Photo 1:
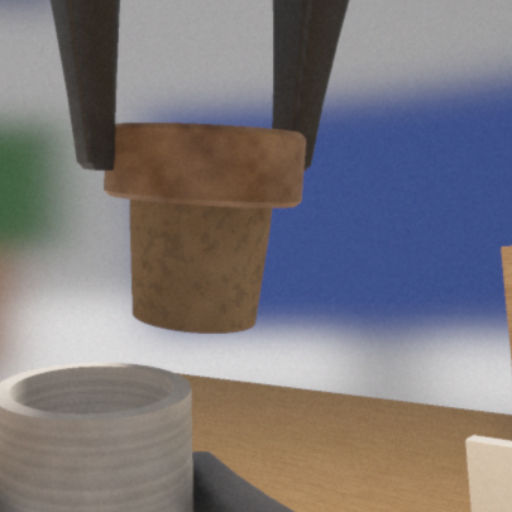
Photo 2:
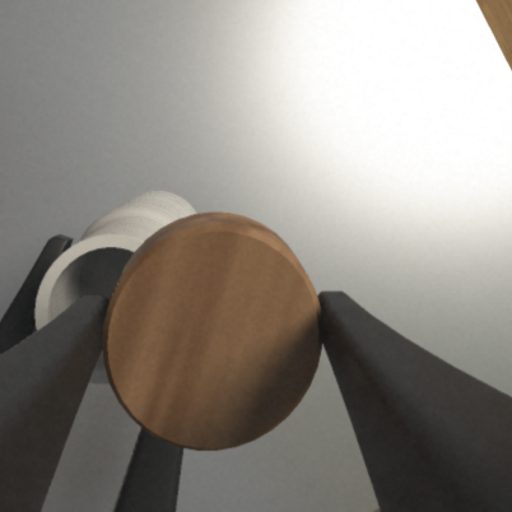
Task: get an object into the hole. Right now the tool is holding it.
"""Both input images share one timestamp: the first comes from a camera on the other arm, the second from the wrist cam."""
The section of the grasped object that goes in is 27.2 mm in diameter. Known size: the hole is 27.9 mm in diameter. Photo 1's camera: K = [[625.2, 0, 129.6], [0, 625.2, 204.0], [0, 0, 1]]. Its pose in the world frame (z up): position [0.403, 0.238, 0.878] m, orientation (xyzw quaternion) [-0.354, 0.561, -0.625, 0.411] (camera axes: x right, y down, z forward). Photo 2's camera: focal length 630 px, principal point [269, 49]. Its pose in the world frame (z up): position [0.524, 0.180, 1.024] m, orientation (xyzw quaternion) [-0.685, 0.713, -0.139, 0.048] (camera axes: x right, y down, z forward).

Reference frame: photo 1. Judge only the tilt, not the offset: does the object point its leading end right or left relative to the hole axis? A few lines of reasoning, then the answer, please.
Leading end at [193, 316]
30 mm back along its center line: [202, 165]
If it were straight, that would be at [190, 165]
The difference has a component of 10.9 px right
At about 5.11 px/mm, that's 10.9 / 5.11 = 2.1 mm
Its tail end leans asin(2.1 / 30) = 4° that way, so its leading end points left
Answer: Left
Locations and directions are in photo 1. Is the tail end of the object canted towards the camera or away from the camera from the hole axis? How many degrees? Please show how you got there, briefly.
If it were straight, the object would be seen about 80° from end-on
It's seen about 76° from end-on
Its tail end leans 80 - 76 = 4° towards the camera, so its leading end points away from the camera
Answer: Towards, 4°
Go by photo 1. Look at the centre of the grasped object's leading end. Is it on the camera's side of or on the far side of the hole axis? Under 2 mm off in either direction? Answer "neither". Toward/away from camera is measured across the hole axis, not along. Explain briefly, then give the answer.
Photo 1: leading end at [193, 316], hole at [92, 386]
Photo 2: leading end at [209, 276], hole at [108, 308]
Let g be the gap along the axis, d the offset away from photo 1's camera, and s the offset to the right in photo 1
s ≈ 18.7 mm
In photo 1 it looks 12.6 mm out along the axis: 0.96 g + 0.27 d - 0.02 s = 12.6
In photo 2 it looks -17.5 mm out along the axis: 0.27 g - 0.94 d - 0.19 s = -17.5
Solving: g = 8.6 mm, d = 17.3 mm
Answer: Far side
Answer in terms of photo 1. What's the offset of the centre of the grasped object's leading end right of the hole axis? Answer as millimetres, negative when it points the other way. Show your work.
Leading end at [193, 316], hole at [92, 386]
Gap along the axis ≈ 8.7 mm
Pushed straight in, it lands at [194, 360]
Its miss has a component of 101.7 px right
Scale that way ≈ 5.43 px/mm
Offset = 101.7 / 5.43 = 18.7 mm
Answer: 18.7
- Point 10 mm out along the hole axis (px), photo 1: [91, 328]
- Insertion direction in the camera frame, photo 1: [0.02, 1.00, 0.00]
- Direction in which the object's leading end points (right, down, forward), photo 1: [-0.05, 1.00, 0.07]
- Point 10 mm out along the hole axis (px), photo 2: [100, 319]
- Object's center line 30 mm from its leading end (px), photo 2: [214, 324]
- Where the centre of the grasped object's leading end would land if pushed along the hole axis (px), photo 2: [210, 269]
